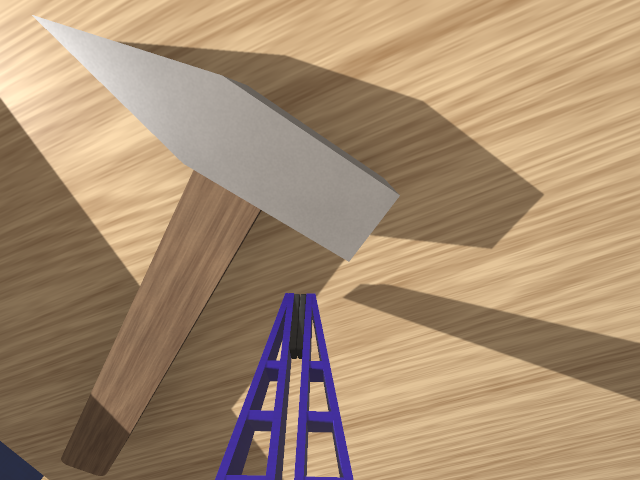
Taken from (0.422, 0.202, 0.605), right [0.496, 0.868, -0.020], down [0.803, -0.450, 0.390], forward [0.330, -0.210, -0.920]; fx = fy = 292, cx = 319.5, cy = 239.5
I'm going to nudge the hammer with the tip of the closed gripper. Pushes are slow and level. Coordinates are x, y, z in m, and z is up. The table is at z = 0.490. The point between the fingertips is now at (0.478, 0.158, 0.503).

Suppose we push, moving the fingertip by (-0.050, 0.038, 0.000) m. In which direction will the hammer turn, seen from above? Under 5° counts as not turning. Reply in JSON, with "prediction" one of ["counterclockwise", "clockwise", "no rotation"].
{"prediction": "counterclockwise"}

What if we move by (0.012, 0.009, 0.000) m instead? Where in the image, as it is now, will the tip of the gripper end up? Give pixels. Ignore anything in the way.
(334, 311)

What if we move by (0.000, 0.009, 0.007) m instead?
(319, 300)
